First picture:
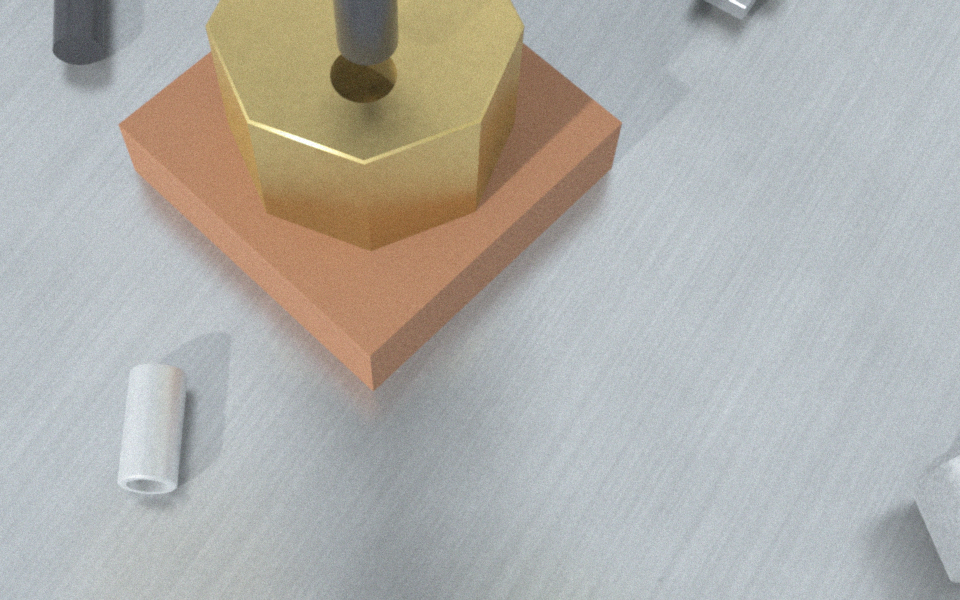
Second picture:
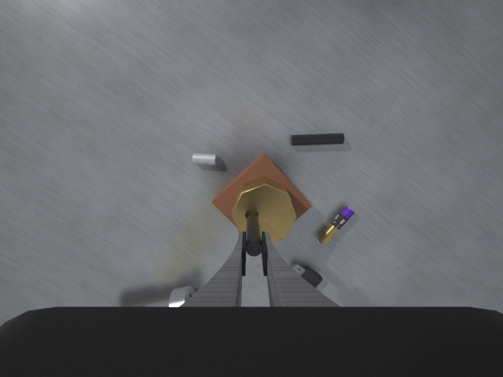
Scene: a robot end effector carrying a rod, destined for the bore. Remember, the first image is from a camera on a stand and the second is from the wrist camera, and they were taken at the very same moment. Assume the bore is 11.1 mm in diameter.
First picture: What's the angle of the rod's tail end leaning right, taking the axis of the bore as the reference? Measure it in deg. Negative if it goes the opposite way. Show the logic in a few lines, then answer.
Tip at (367, 39)
10 mm back along its center line: (365, 1)
If it were straight, that would be at (364, 1)
The difference has a component of 0.2 px right
At about 6.53 px/mm, that's 0.2 / 6.53 = 0.0 mm
Its tail end leans asin(0.0 / 10) = 0° that way
Answer: 0

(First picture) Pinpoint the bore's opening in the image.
(363, 74)

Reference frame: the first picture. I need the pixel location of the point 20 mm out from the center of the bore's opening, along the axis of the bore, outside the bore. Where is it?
(358, 1)

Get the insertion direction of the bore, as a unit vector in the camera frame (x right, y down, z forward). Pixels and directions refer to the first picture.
[-0.03, 0.42, 0.91]

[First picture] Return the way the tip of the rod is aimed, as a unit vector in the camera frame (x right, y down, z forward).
[-0.04, 0.42, 0.91]

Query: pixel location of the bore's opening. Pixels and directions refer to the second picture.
(251, 215)

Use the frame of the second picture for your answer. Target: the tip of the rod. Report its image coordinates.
(252, 220)

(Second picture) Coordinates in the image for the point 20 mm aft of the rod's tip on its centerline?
(253, 230)

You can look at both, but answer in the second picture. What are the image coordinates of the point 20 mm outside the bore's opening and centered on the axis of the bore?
(252, 224)

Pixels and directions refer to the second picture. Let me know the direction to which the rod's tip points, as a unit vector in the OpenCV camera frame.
[0.00, -0.24, 0.97]

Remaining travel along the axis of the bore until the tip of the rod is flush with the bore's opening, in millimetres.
9.5 mm

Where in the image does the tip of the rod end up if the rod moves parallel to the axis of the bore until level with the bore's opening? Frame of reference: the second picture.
(252, 216)

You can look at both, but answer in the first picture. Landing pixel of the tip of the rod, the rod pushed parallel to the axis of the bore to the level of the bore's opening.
(369, 72)
